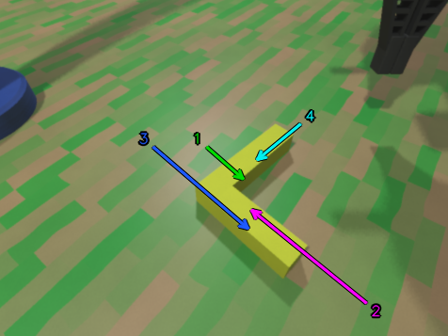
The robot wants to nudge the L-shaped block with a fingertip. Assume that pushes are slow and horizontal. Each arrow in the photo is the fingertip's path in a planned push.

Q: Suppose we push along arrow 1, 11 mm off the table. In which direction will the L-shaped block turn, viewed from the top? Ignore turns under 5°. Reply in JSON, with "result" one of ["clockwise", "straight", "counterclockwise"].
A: {"result": "straight"}
